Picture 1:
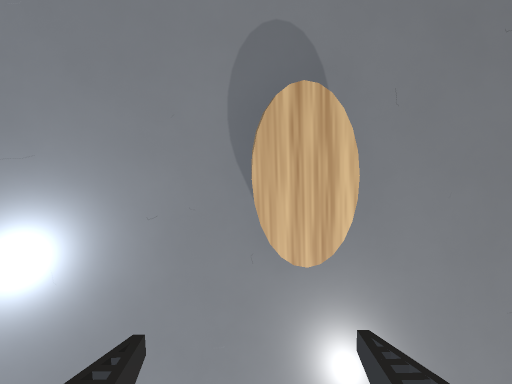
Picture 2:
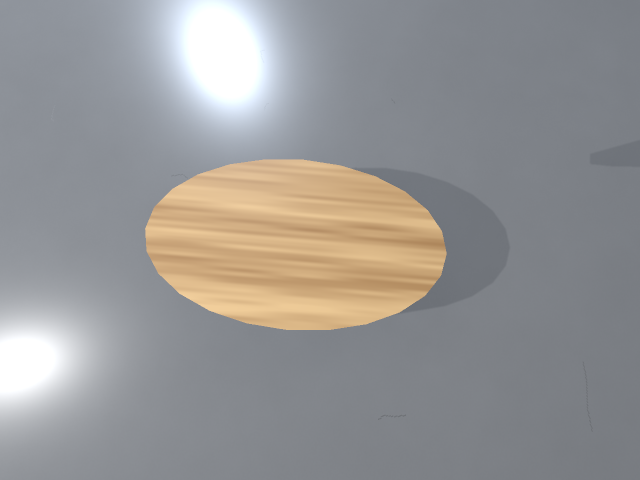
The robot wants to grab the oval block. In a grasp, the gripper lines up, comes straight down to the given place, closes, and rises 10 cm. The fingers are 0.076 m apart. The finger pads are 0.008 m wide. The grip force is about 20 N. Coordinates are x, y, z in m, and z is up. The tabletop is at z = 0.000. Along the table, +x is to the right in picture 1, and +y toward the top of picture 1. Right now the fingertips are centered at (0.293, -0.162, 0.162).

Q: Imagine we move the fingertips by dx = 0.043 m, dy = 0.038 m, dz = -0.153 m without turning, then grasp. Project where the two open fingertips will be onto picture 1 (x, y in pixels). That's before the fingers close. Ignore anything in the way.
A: (256, 179) and (359, 178)

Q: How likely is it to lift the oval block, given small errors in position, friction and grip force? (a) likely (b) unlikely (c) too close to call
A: b

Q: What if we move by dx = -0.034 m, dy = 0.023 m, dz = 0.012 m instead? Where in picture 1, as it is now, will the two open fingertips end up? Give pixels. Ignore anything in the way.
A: (26, 299) and (265, 295)

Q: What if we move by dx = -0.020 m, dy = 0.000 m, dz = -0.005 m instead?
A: (95, 336) and (299, 332)

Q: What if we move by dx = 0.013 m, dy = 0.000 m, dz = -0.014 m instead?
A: (189, 324) and (380, 320)

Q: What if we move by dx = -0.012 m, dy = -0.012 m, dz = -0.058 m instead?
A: (152, 303) and (301, 300)

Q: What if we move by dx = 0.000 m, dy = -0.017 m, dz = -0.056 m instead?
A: (175, 313) and (325, 310)
